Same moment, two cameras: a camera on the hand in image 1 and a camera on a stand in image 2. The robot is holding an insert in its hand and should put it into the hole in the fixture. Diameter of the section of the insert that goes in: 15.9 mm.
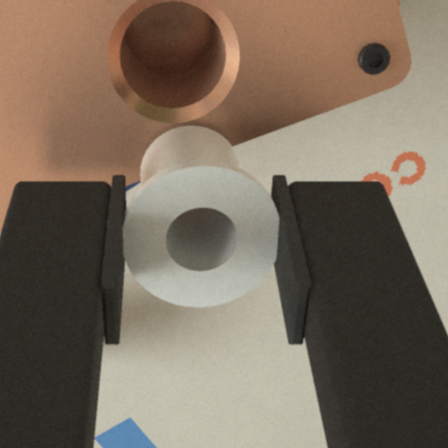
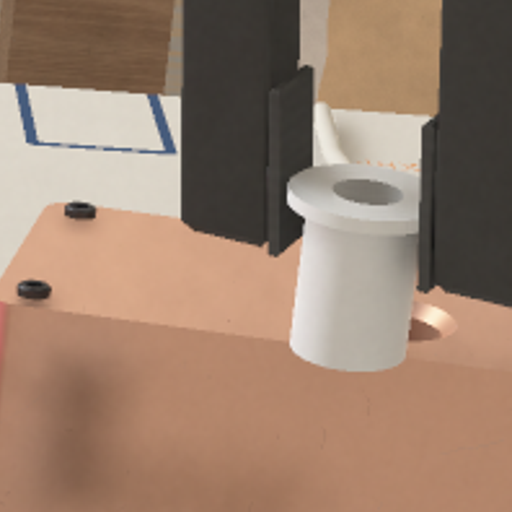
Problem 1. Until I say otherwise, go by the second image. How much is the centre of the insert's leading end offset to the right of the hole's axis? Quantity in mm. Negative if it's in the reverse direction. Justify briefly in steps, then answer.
Leading end at (347, 348), hole at (386, 317)
Gap along the axis ≈ 0.7 mm
Pushed straight in, it lands at (347, 353)
Its miss has a component of 34.3 px to the left
Scale that way ≈ 7.23 px/mm
Offset = 34.3 / 7.23 = 4.7 mm
Answer: -4.7

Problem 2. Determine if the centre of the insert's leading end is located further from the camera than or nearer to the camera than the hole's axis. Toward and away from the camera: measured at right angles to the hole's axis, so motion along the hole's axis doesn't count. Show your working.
Leading end at (347, 348), hole at (386, 317)
Gap along the axis ≈ 0.7 mm
Pushed straight in, it lands at (347, 353)
Its miss has a component of 40.0 px nearer to the camera
Scale that way ≈ 2.28 px/mm
Offset = 40.0 / 2.28 = 17.5 mm
Answer: nearer

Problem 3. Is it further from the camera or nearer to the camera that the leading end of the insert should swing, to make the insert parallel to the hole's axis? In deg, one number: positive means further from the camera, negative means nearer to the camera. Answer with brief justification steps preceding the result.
Leading end at (347, 348)
20 mm back along its center line: (365, 210)
If it were straight, that would be at (366, 207)
The difference has a component of 2.8 px nearer to the camera
At about 2.1 px/mm, that's 2.8 / 2.1 = 1.3 mm
Its tail end leans asin(1.3 / 20) = 4° that way, so its leading end points further from the camera
Answer: -4

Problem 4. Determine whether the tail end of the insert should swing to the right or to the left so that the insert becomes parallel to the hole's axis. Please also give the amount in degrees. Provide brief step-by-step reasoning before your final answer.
Leading end at (347, 348)
20 mm back along its center line: (365, 210)
If it were straight, that would be at (366, 207)
The difference has a component of 0.2 px to the left
At about 7.42 px/mm, that's 0.2 / 7.42 = 0.0 mm
Its tail end leans asin(0.0 / 20) = 0° that way
Answer: 0°
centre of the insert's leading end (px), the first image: (190, 172)
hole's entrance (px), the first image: (173, 58)
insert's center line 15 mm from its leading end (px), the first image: (197, 214)
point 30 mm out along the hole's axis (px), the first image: (179, 112)
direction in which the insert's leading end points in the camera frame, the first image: [-0.04, -0.47, 0.88]
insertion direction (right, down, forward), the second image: [-0.15, 0.97, 0.19]
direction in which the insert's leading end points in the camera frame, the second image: [-0.15, 0.95, 0.26]
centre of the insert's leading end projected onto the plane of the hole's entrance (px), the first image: (189, 171)

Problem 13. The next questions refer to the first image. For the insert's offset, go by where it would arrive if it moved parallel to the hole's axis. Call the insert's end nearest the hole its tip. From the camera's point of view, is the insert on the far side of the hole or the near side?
The far side
